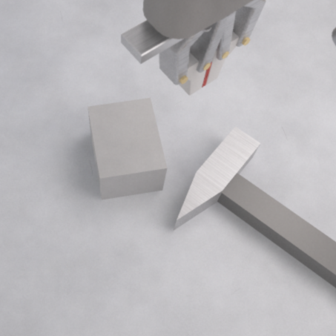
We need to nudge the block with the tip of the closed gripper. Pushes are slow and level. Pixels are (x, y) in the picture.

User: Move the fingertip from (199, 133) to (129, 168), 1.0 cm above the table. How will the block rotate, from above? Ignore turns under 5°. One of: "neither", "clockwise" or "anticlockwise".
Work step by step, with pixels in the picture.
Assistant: In the picture, it goes mostly left.
The center of mass is at (125, 149). Projected to the push's height, it's at (125, 155).
The push's line passes below the center of mass.
Pushing left, below the center of mass, turns it clockwise.
Answer: clockwise
